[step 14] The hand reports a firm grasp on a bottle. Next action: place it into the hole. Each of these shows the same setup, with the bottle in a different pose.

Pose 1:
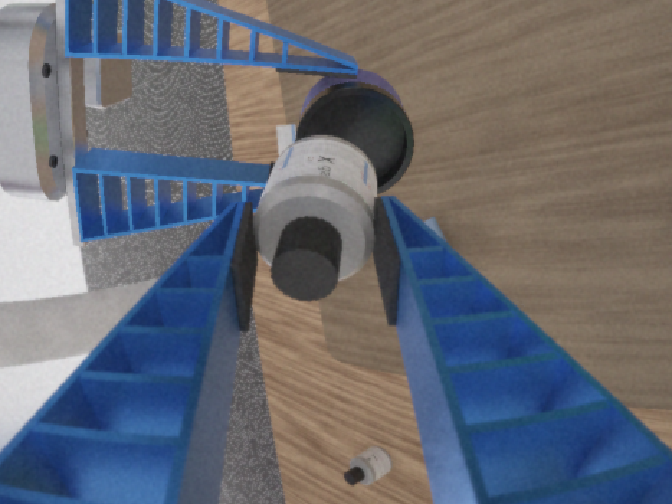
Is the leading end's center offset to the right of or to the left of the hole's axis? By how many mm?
9.0 mm left
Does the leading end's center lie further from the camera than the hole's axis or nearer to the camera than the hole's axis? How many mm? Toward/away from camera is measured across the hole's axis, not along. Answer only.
0.7 mm nearer
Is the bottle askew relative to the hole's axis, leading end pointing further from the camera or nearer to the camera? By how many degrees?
6° nearer
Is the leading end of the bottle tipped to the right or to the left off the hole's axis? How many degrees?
5° right
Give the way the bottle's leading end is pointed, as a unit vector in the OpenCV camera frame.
[0.12, -0.47, 0.88]

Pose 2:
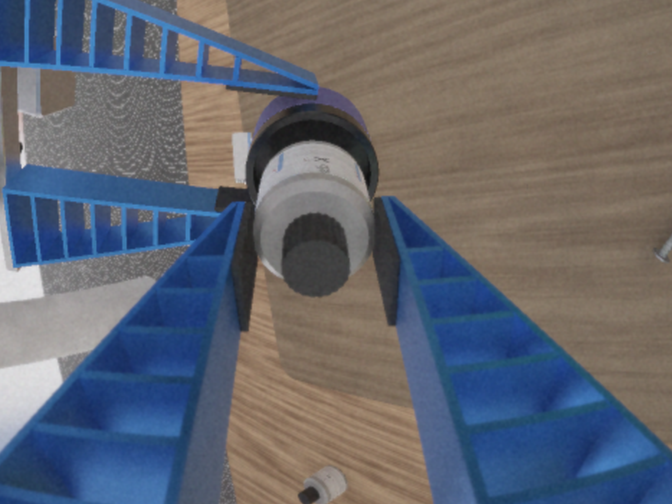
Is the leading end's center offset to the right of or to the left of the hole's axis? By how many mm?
0.0 mm
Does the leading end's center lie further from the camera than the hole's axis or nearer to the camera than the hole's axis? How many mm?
0.0 mm
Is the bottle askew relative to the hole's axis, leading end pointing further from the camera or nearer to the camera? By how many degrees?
0°
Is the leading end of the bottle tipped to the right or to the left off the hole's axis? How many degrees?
0°
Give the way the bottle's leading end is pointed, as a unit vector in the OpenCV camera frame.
[-0.02, -0.38, 0.92]
